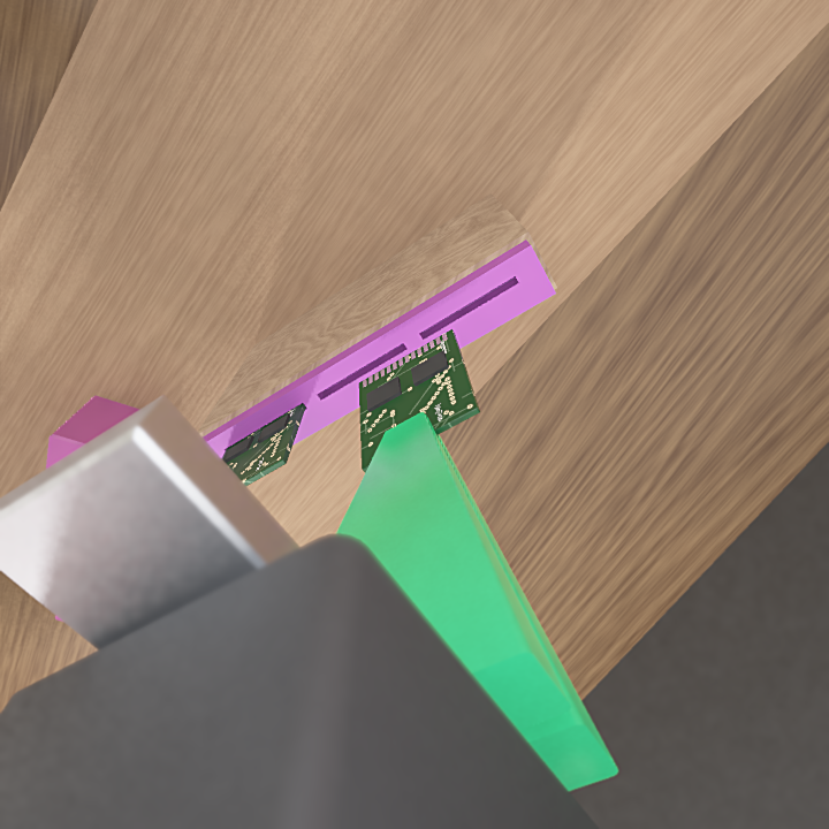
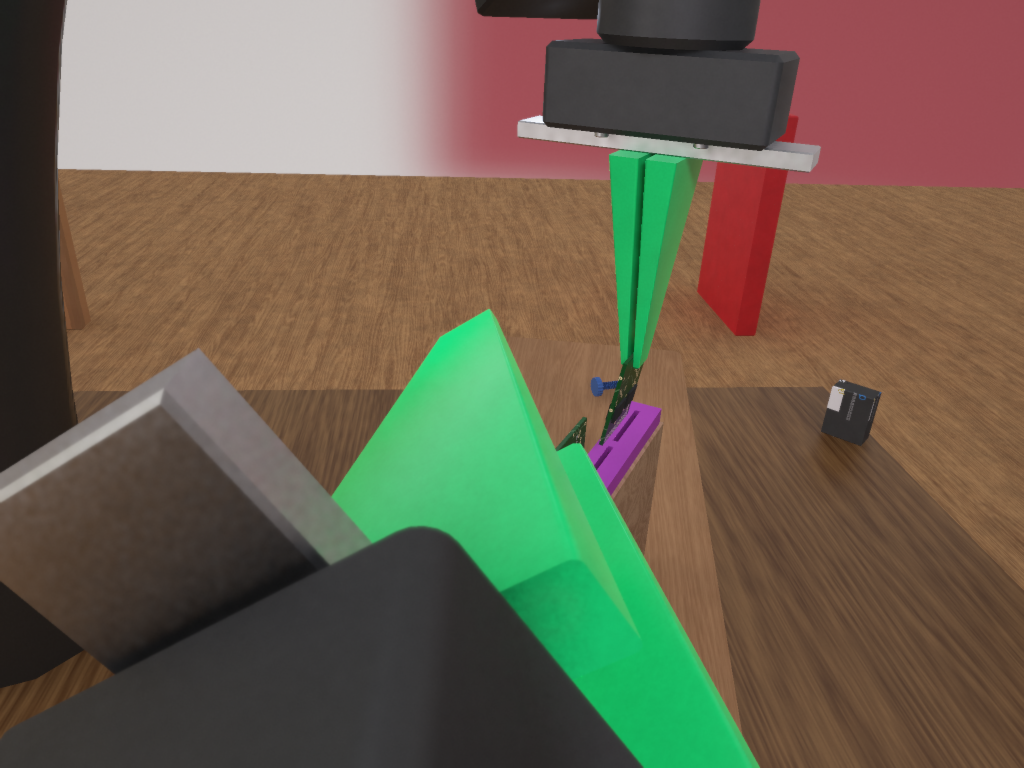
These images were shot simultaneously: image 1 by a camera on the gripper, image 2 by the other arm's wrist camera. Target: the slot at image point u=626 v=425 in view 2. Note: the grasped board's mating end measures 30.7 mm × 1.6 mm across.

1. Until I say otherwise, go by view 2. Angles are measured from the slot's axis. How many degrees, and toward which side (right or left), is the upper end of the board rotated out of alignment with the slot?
9° to the right
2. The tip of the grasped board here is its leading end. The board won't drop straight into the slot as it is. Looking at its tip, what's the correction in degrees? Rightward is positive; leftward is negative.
+9°
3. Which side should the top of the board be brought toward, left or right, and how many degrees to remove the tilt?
Left, 9°
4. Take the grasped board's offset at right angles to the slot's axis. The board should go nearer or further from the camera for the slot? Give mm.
Further, 20.4 mm.
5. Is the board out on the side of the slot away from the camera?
No
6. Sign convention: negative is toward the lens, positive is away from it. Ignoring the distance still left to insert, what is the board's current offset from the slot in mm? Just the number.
-20.4
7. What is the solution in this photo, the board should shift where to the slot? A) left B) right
B
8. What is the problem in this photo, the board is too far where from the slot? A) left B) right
A
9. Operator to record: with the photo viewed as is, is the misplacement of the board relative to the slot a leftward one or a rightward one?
Leftward
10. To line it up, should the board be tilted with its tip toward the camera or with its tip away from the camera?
Tilt it 3° with its tip toward the camera.
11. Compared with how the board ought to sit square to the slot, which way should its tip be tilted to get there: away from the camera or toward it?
Toward it
